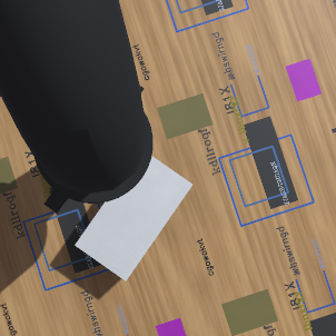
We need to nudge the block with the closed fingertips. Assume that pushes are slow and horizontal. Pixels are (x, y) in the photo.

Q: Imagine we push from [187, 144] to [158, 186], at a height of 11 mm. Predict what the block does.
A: It slides along with almost no turn.
